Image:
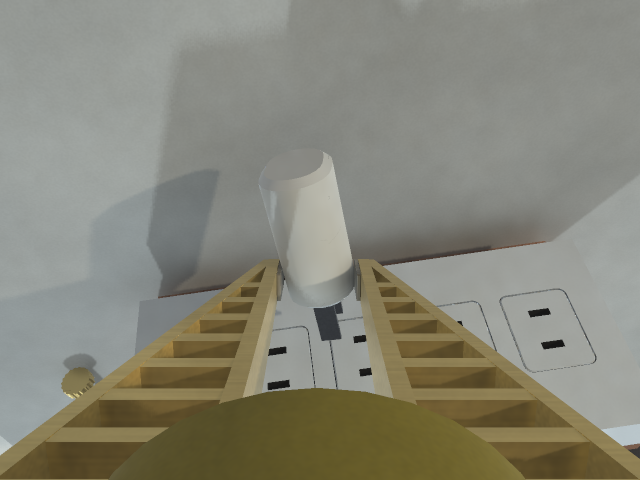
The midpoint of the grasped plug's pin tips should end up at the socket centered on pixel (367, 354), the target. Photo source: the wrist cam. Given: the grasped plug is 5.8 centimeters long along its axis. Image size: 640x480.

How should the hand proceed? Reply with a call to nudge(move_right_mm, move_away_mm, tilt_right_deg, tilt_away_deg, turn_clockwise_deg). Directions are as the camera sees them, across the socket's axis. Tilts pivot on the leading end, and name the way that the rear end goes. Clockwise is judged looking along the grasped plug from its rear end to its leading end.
nudge(10.8, -2.5, 6, -20, -9)

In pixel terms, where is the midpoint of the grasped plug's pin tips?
x=332, y=326

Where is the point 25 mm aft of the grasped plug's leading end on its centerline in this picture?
x=317, y=263

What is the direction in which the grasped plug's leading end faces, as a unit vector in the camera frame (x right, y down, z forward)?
[0.19, 0.84, 0.50]

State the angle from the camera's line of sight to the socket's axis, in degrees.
27

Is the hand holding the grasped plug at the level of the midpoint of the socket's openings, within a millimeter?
no

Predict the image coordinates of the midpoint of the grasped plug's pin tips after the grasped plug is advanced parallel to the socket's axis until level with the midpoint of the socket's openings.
x=335, y=349
